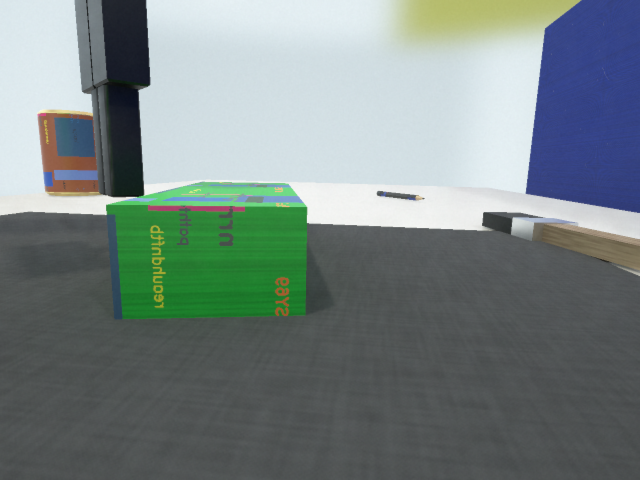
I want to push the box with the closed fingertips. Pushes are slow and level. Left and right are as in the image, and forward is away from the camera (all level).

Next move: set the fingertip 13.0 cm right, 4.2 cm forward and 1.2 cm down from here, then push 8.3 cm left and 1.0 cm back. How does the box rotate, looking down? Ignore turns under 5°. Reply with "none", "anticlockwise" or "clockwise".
anticlockwise
